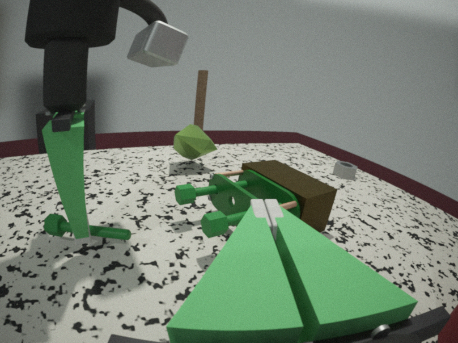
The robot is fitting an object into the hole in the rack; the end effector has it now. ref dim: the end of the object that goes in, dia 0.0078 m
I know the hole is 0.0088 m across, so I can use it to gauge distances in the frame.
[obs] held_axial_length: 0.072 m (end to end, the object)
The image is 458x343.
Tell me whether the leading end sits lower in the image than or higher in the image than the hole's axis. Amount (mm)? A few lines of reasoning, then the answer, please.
Leading end at [130, 234], hole at [231, 201]
Gap along the axis ≈ 86.4 mm
Pushed straight in, it lands at [232, 213]
Its miss has a component of 11.9 px toward the bottom of the picture
Scale that way ≈ 1.18 px/mm
Offset = 11.9 / 1.18 = 10.1 mm
Answer: Lower, 10.1 mm

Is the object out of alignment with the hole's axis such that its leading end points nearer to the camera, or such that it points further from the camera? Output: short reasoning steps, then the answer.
If it were straight, the object would be seen about 83° from end-on
It's seen about 109° from end-on
Its back end leans 109 - 83 = 26° further from the camera, so its leading end points nearer to the camera
Answer: Nearer

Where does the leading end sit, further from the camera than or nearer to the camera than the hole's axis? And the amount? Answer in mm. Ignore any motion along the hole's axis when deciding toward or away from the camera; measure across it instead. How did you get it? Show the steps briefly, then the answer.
Leading end at [130, 234], hole at [231, 201]
Gap along the axis ≈ 86.4 mm
Pushed straight in, it lands at [232, 213]
Its miss has a component of 1.7 px further from the camera
Scale that way ≈ 0.63 px/mm
Offset = 1.7 / 0.63 = 2.7 mm
Answer: Further, 2.7 mm
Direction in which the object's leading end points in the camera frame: [1.00, 0.05, 0.05]
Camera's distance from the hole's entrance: 20.5 cm
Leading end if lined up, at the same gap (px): [127, 220]
